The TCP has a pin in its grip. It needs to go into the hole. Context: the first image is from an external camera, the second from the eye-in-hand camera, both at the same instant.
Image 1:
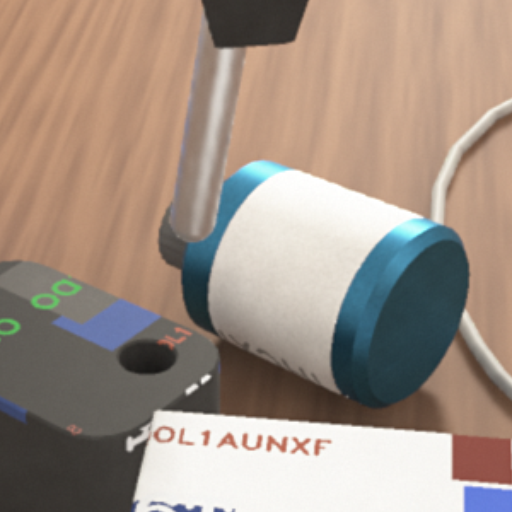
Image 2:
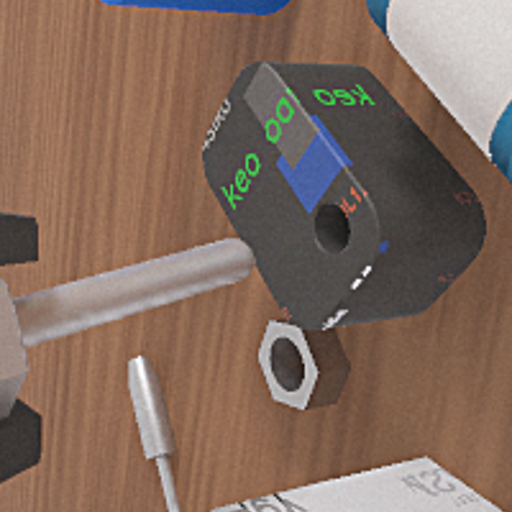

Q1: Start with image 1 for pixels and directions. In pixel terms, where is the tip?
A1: (189, 237)
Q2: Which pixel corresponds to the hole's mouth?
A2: (147, 356)
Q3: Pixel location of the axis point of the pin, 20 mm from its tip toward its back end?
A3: (207, 134)
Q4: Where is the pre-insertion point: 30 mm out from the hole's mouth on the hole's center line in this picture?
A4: (143, 204)
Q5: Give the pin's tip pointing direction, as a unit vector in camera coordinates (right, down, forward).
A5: [-0.04, 0.76, 0.65]
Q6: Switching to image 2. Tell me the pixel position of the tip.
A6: (247, 255)
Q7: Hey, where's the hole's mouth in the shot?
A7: (330, 228)
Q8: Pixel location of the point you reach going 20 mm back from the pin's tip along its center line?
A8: (156, 282)
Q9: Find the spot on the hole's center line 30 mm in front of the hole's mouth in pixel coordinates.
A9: (199, 237)
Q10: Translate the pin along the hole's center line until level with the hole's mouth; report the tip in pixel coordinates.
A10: (357, 245)
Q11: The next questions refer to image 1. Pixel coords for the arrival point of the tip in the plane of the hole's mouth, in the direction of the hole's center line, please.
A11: (190, 362)
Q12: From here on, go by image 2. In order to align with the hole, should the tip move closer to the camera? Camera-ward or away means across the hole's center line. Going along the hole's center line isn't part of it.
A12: No
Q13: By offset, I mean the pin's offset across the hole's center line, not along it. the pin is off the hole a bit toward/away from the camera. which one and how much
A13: toward, 6.6 mm
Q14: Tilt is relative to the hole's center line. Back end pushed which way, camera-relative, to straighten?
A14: Away from the camera.
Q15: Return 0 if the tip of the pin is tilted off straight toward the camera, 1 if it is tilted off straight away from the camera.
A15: 1
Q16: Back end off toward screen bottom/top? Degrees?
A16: Toward screen bottom, 8°
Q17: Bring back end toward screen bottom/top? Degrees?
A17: Toward screen top, 8°
